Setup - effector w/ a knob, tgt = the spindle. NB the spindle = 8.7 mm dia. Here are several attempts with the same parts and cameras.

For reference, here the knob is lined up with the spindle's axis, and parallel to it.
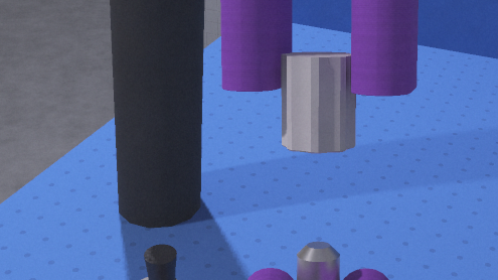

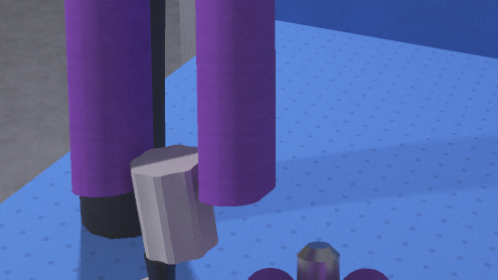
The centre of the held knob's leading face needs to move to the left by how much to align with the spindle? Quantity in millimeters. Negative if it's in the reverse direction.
-27

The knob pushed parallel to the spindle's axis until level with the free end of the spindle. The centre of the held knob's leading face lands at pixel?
(181, 253)

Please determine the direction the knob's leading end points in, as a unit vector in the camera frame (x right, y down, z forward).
[0.09, 0.94, 0.34]

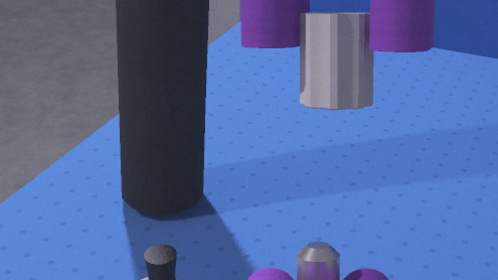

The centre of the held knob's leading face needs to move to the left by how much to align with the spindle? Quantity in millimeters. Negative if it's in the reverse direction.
4

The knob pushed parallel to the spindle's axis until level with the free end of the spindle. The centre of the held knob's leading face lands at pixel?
(335, 240)

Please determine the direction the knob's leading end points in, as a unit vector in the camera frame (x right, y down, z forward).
[0.00, 0.99, 0.14]

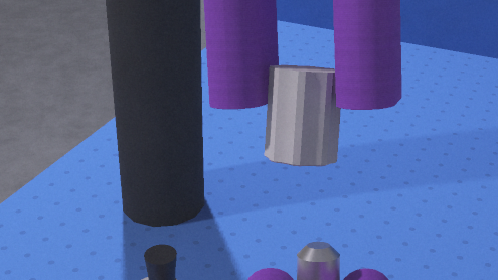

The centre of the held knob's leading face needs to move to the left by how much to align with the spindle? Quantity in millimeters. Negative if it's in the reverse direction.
-4

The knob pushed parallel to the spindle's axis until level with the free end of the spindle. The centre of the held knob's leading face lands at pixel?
(300, 243)

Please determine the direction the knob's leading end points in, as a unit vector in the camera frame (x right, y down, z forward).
[-0.06, 0.99, 0.12]

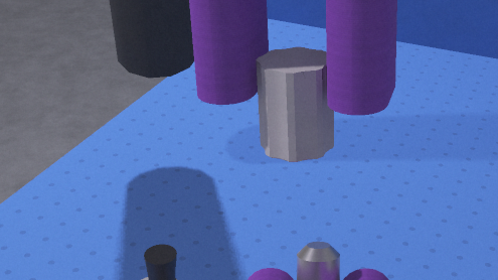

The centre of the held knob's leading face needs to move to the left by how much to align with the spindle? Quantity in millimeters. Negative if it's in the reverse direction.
-4

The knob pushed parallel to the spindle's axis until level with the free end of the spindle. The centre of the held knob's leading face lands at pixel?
(297, 244)

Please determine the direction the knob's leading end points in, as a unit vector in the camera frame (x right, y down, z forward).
[0.03, 0.92, 0.39]

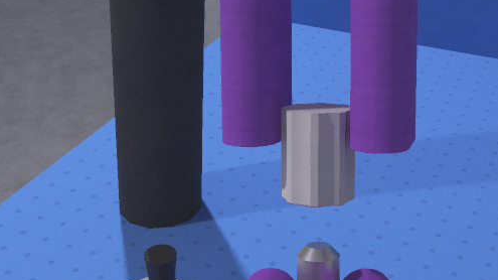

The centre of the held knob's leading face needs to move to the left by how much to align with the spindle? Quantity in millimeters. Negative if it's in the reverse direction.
0

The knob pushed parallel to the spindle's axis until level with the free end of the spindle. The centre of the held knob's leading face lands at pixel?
(317, 245)

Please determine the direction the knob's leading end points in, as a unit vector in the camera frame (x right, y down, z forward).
[0.00, 0.99, 0.14]

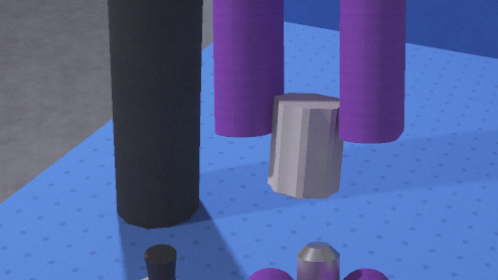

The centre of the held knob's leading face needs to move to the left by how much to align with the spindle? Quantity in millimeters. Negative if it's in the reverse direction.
-3

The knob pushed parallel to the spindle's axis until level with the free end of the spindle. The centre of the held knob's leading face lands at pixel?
(303, 240)

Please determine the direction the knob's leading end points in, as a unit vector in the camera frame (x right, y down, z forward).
[-0.08, 0.97, 0.22]
